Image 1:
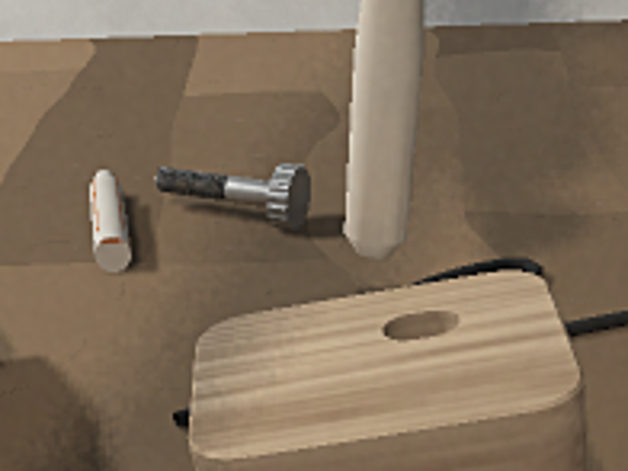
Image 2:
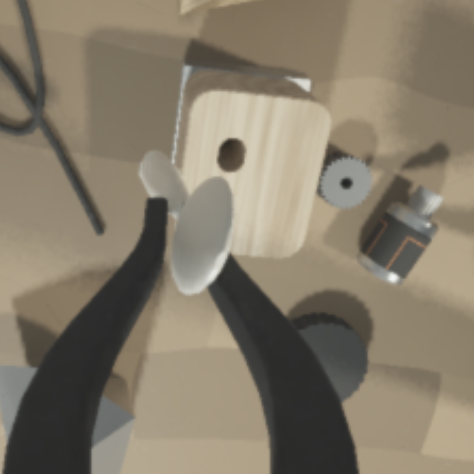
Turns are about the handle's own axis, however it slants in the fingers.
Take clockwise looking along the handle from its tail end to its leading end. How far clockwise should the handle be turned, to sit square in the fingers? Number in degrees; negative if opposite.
-24

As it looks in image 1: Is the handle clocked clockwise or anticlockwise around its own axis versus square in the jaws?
clockwise

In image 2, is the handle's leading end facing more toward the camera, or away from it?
away

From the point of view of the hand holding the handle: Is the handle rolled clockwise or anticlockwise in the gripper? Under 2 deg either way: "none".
clockwise
